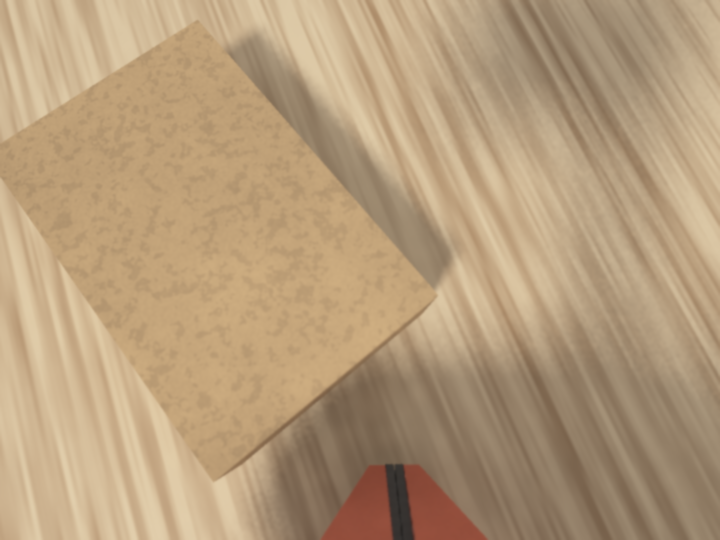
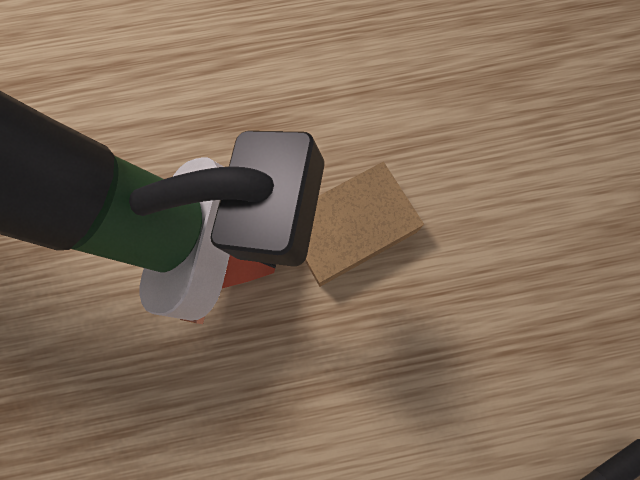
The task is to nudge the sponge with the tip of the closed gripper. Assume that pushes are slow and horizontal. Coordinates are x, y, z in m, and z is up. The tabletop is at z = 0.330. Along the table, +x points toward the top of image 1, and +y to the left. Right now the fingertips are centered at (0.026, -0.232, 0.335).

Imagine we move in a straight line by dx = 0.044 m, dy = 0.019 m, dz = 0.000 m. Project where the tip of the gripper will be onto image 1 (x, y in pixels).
(315, 307)

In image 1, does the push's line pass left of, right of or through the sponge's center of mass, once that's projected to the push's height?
Right of it

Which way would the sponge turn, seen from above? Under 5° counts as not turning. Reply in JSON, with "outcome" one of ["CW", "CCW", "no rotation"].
{"outcome": "CCW"}

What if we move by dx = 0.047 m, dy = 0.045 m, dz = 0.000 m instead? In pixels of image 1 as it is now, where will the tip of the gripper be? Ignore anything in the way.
(215, 294)
